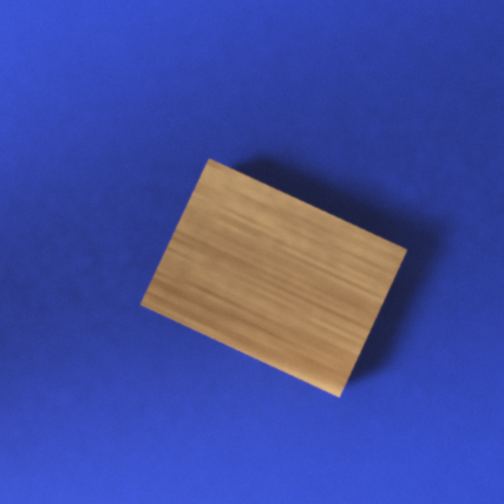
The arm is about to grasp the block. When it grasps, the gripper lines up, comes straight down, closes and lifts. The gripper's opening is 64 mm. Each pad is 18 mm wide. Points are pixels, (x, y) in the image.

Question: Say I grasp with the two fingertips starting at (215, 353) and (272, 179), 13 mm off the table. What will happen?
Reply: It's held firmly, and lifts cleanly.
